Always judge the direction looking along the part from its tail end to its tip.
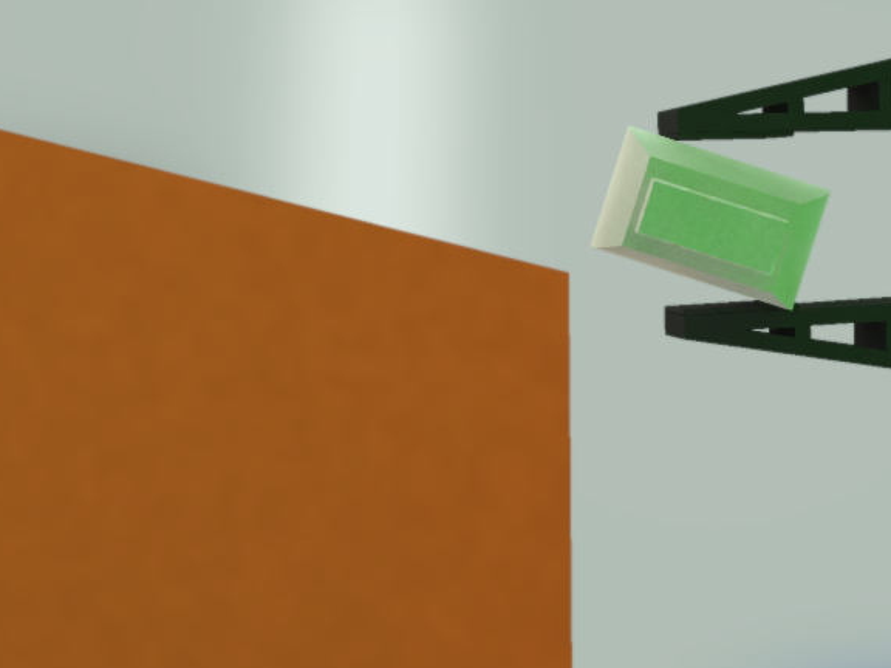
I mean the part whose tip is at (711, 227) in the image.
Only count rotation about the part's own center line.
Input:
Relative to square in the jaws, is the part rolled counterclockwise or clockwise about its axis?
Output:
counterclockwise

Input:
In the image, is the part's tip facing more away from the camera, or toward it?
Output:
toward
